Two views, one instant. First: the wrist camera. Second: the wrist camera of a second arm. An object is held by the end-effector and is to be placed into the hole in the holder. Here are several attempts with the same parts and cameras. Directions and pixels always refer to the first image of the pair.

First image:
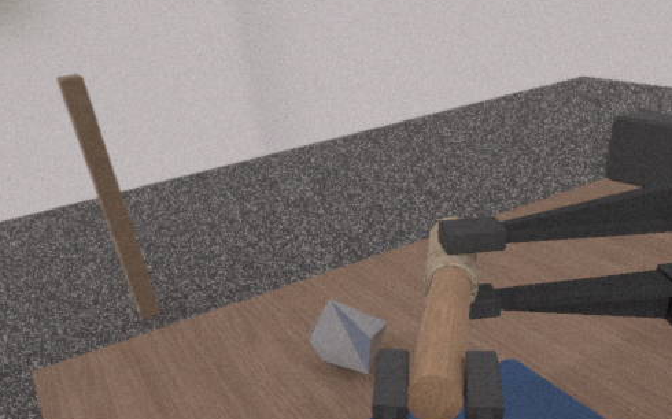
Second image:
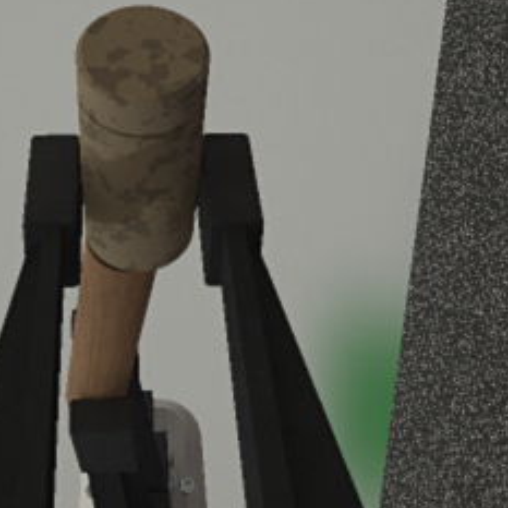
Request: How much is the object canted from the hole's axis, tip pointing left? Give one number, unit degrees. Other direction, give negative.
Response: -2
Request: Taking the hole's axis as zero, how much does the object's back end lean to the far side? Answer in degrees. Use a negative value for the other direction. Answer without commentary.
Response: -5
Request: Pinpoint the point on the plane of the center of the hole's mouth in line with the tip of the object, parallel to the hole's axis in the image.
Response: (451, 282)
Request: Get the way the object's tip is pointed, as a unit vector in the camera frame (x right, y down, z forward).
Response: [0.13, -0.44, 0.89]

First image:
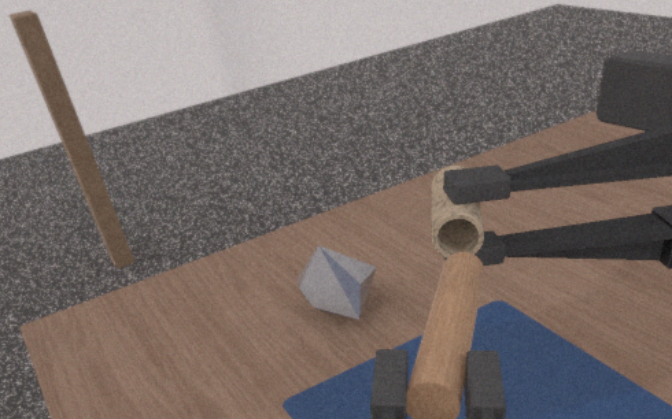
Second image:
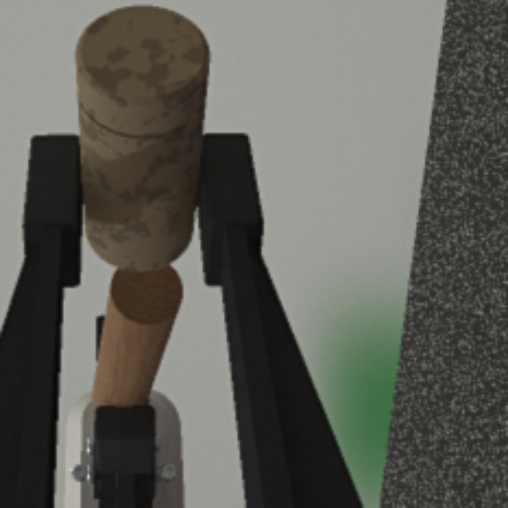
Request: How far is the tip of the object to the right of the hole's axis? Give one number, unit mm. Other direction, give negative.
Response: 0.8
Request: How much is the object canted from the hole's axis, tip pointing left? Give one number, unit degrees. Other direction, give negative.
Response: -8
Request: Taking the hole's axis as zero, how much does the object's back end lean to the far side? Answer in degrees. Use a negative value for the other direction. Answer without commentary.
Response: -5
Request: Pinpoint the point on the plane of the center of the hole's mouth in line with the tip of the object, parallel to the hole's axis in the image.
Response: (461, 241)
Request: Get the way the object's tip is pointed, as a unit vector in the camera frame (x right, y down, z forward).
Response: [0.19, -0.53, 0.83]

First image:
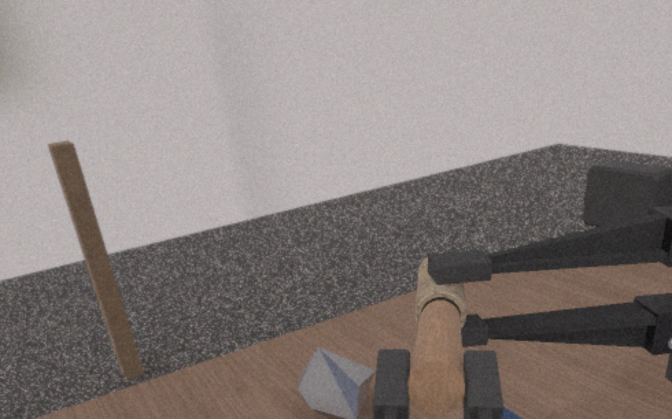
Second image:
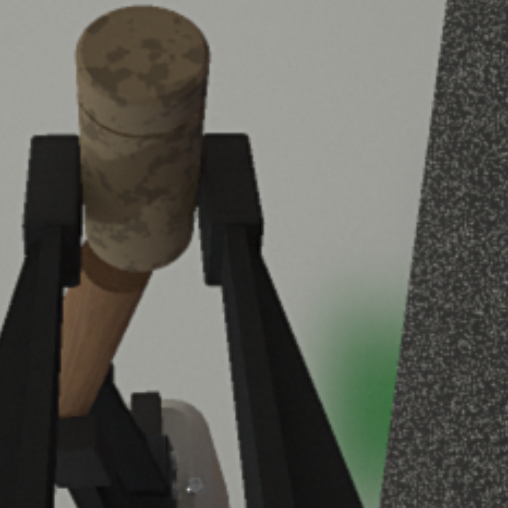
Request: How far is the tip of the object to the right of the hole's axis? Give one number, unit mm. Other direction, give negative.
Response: -0.2
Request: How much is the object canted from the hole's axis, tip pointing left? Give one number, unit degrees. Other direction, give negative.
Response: -1
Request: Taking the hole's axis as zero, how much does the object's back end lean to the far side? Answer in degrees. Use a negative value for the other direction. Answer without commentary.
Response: -12
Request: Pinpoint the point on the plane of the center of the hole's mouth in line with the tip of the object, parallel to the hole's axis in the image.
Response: (440, 306)
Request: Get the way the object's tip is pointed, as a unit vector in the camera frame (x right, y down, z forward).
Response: [0.08, -0.25, 0.96]

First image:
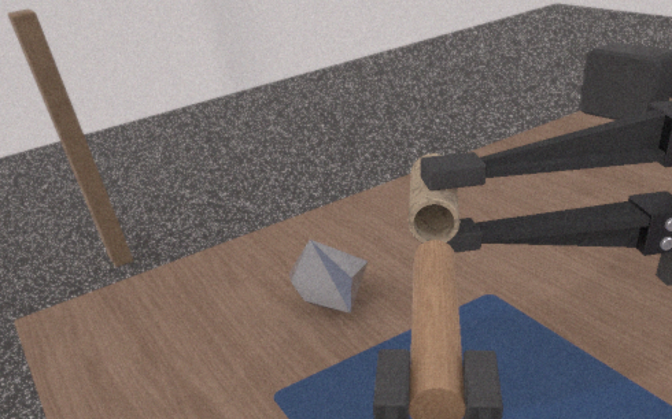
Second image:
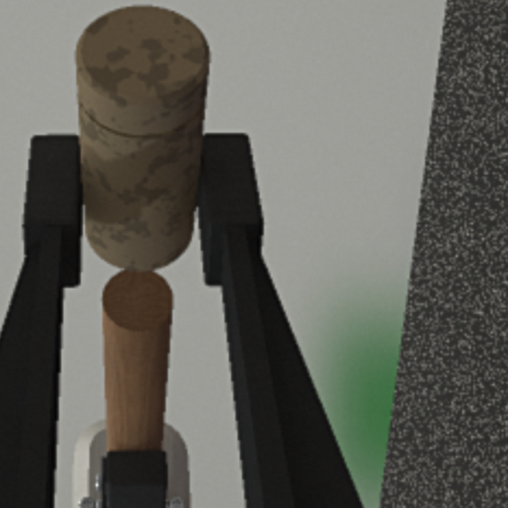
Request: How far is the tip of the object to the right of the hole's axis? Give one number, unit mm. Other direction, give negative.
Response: 0.0
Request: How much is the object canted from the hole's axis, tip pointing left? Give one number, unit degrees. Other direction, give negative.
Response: 0
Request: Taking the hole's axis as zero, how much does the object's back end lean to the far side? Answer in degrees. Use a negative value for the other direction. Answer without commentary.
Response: 0
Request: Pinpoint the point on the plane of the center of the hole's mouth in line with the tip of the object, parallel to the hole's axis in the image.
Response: (434, 223)
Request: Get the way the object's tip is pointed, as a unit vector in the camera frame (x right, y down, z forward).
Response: [0.04, -0.59, 0.80]
